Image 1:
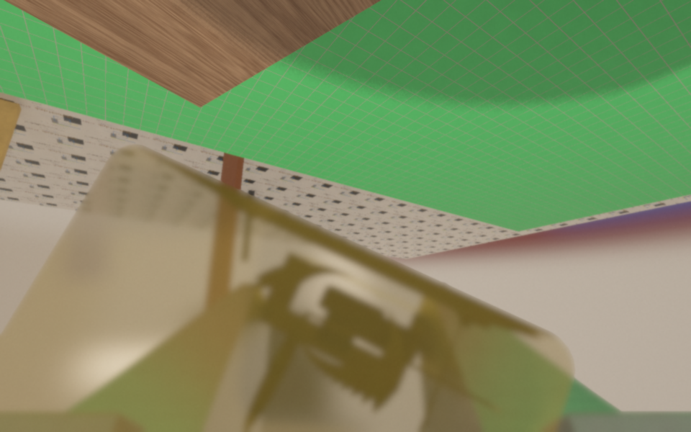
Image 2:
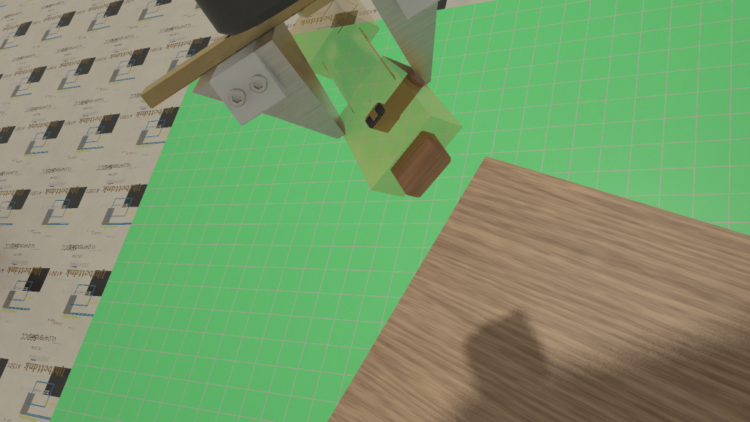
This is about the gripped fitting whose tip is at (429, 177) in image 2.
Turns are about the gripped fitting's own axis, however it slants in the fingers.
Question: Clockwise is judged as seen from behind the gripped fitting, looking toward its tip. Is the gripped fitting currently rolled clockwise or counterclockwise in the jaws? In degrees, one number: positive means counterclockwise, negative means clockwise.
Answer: -25
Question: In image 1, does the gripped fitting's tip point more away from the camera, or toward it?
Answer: Away
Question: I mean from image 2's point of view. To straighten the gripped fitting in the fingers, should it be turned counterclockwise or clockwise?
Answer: Clockwise
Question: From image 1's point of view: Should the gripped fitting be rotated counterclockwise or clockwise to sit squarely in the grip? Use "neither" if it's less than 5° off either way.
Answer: Counterclockwise
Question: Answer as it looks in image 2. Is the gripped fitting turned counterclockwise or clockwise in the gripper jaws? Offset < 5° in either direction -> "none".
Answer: Counterclockwise
